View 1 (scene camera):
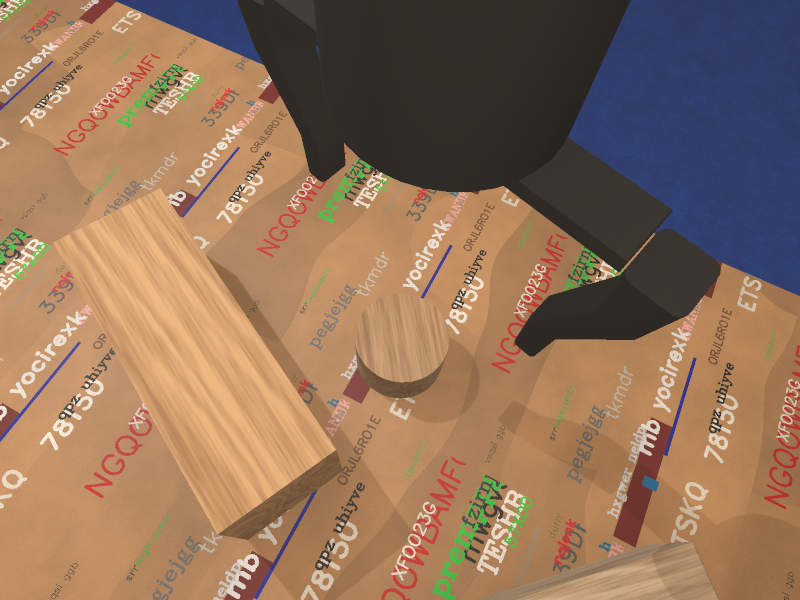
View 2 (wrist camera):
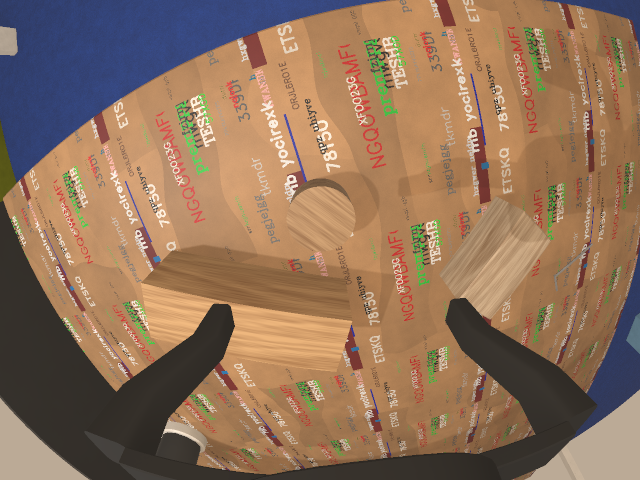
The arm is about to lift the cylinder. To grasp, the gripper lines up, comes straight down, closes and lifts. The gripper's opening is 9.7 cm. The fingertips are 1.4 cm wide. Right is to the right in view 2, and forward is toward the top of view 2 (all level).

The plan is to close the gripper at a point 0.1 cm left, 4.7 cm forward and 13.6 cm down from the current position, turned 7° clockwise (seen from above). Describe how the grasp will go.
The fingers miss it, and close on air.
